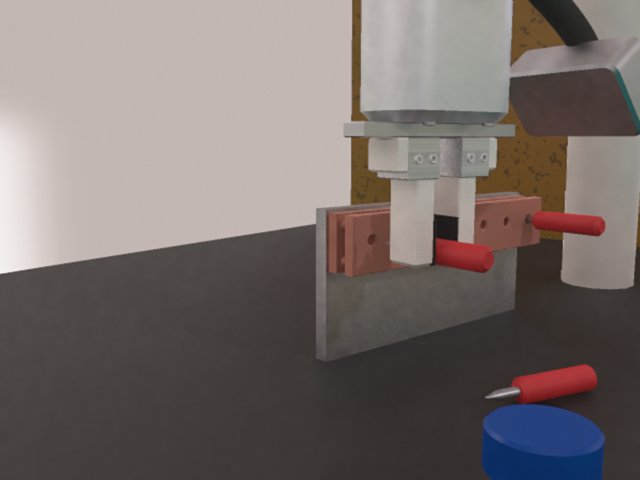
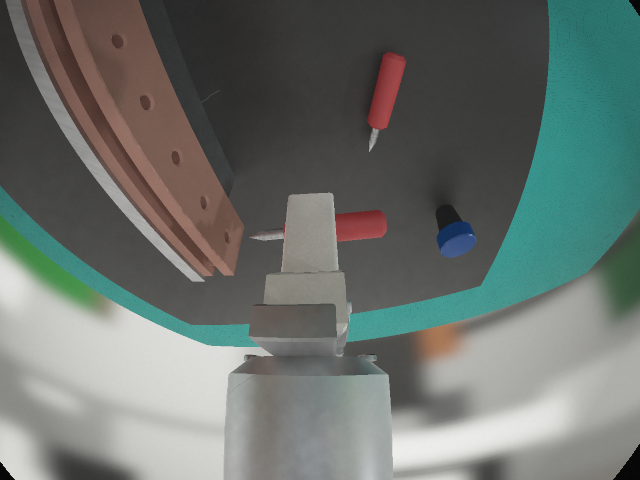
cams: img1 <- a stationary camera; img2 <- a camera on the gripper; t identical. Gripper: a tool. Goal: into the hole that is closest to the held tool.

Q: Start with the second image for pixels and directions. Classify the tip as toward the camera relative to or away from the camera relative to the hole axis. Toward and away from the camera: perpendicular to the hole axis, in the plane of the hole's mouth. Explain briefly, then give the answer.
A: The second image: tip at [248, 236], hole at [227, 236]
The first image: tip at [384, 243], hole at [372, 240]
Let g be the gap along the axis, d the offset away from the second image's camera, and s the offset downward in the second image
s ≈ 1.1 mm
In the second image it looks 9.2 mm out along the axis: 0.89 g + 0.46 d = 9.2
In the first image it looks 5.8 mm out along the axis: 0.71 g - 0.44 d - 0.55 s = 5.8
Solving: g = 9.7 mm, d = 1.2 mm
Answer: away
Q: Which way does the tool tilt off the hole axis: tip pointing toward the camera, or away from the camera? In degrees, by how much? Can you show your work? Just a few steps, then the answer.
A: If it were straight, the tool would be seen about 67° from end-on
It's seen about 67° from end-on
Its rear end leans 67 - 67 = 0°
Answer: 0°
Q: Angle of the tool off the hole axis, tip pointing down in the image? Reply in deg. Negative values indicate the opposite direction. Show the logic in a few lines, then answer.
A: Tip at [248, 236]
50 mm back along its center line: [364, 225]
If it were straight, that would be at [364, 225]
The difference has a component of 0.0 px up in the image
At about 2.45 px/mm, that's 0.0 / 2.45 = 0.0 mm
Its rear end leans asin(0.0 / 50) = 0° that way
Answer: 0
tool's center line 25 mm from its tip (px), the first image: [425, 249]
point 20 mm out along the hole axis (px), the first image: [403, 245]
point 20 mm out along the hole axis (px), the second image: [269, 232]
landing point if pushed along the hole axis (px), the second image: [229, 238]
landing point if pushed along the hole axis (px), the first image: [370, 240]
